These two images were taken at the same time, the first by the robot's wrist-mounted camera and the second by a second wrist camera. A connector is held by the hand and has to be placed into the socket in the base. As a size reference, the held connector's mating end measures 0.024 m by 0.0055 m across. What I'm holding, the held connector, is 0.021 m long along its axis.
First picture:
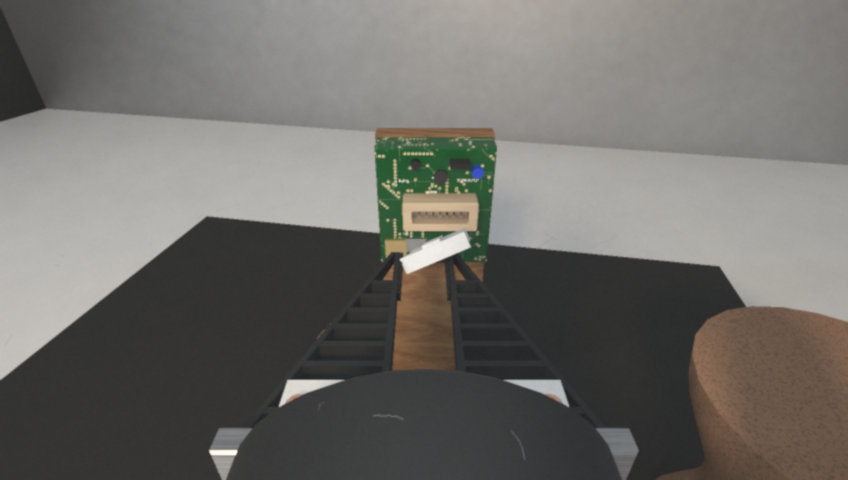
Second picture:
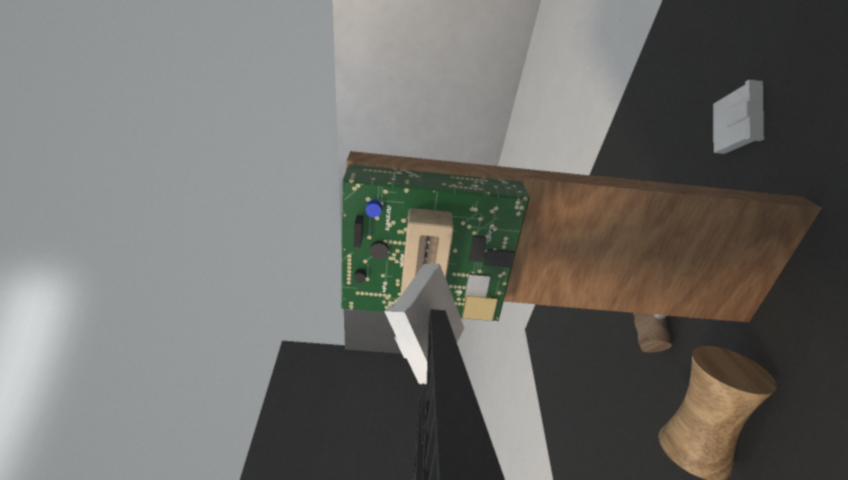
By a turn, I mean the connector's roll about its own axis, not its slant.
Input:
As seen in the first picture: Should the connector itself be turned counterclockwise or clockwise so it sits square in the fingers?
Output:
clockwise

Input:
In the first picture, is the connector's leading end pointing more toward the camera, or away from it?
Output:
away

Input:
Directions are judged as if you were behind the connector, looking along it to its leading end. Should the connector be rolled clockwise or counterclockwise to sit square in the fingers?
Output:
clockwise

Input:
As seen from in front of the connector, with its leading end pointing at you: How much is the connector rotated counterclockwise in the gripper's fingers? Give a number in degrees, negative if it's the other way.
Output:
-24

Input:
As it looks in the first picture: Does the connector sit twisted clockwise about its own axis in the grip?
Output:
no
